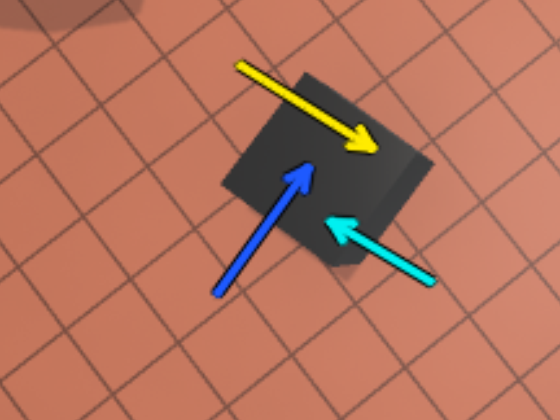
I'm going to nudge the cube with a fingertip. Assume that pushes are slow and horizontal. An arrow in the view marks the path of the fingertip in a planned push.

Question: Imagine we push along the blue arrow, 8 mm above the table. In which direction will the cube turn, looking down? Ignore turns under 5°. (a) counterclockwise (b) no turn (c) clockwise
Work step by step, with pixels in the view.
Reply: The push goes from [217, 293] to [307, 167].
In the view, it goes mostly up.
The center of mass is at [334, 172]. Projected to the push's height, it's at [343, 175].
The push's line passes left of the center of mass.
Pushing up, left of the center of mass, turns it clockwise.
Answer: c
